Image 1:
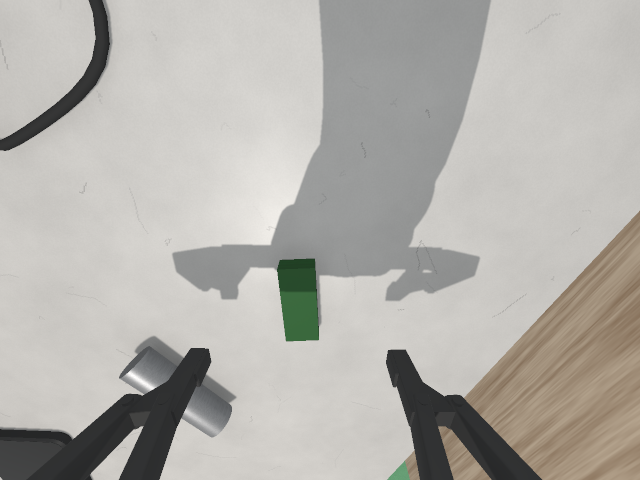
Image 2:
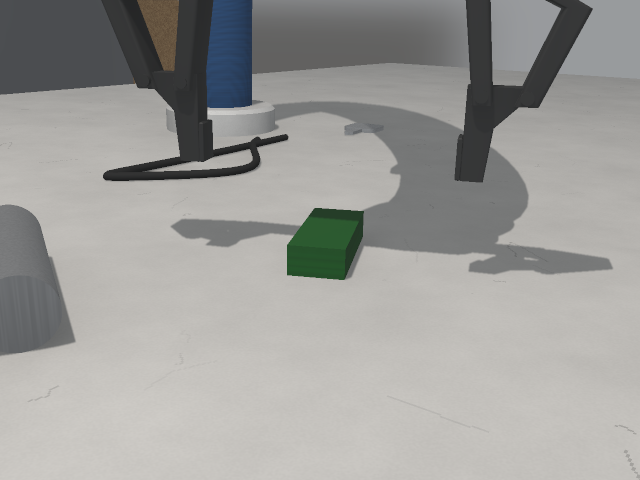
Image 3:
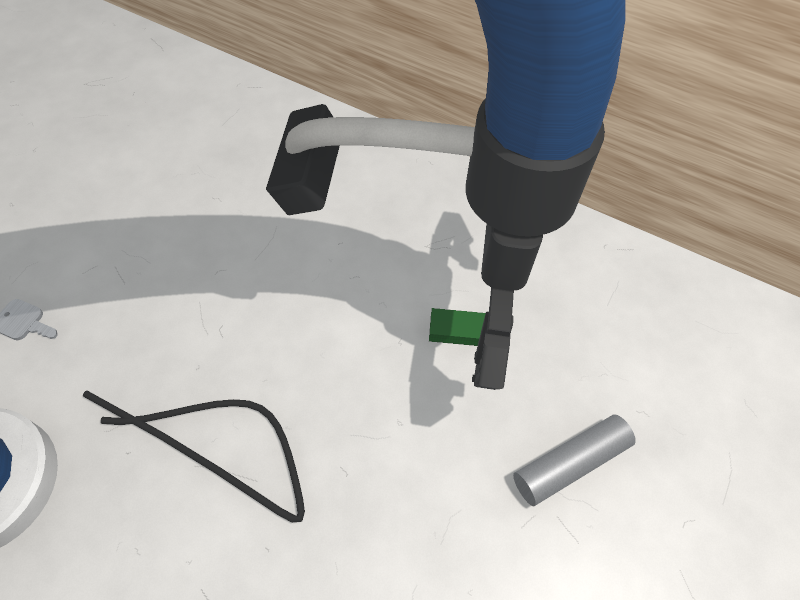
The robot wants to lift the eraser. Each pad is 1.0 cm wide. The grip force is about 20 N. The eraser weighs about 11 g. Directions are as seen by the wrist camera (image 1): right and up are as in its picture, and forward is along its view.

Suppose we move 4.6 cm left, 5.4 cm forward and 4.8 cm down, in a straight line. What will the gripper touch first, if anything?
The steel rod

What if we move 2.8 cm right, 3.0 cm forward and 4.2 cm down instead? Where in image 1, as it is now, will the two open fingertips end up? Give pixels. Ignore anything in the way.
(272, 398) and (416, 398)

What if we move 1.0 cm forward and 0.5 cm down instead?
(217, 356) and (382, 357)

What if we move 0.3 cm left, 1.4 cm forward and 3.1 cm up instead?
(215, 291) and (375, 293)

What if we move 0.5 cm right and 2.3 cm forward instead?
(233, 338) and (384, 339)

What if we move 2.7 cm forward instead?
(228, 336) and (375, 337)

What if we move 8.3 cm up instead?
(210, 199) and (386, 202)

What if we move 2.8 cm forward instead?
(229, 335) and (375, 336)
